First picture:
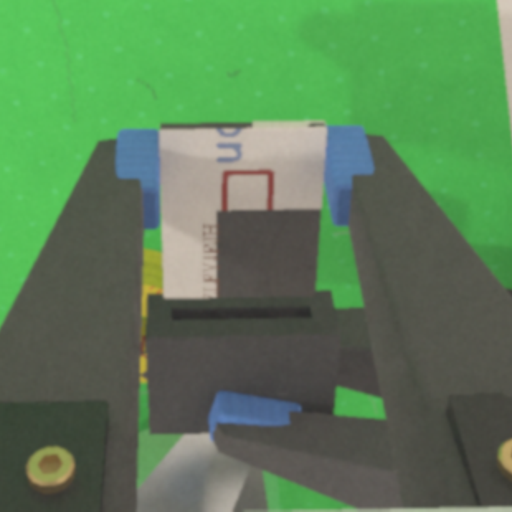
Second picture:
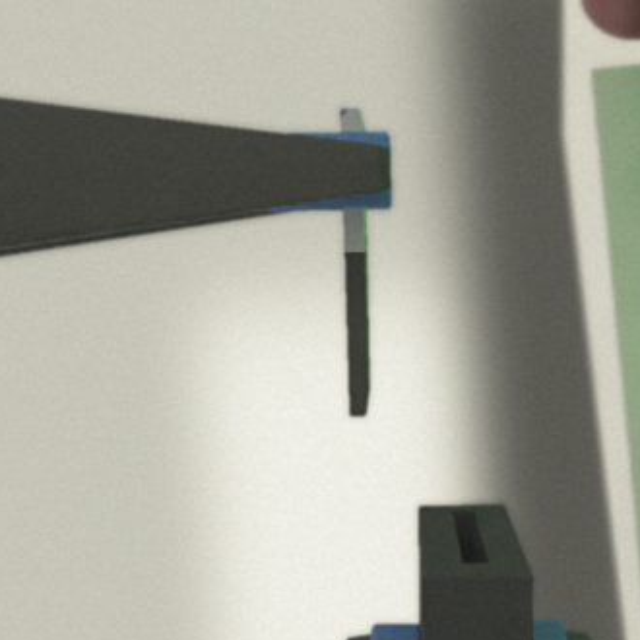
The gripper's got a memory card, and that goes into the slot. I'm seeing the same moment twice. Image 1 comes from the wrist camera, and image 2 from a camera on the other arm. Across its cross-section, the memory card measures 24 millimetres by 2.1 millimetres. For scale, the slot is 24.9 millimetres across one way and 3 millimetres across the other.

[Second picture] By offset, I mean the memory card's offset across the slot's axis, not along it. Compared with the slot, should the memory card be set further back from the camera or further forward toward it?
Further forward
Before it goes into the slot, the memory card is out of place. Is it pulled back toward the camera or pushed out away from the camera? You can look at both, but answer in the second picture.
Pushed out
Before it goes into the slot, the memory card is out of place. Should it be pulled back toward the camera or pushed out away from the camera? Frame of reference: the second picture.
Pulled back
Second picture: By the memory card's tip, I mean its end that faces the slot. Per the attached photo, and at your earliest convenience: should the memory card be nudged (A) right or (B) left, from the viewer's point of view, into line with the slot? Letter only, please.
A
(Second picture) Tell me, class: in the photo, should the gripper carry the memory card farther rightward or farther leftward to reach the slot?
It should carry it farther rightward.
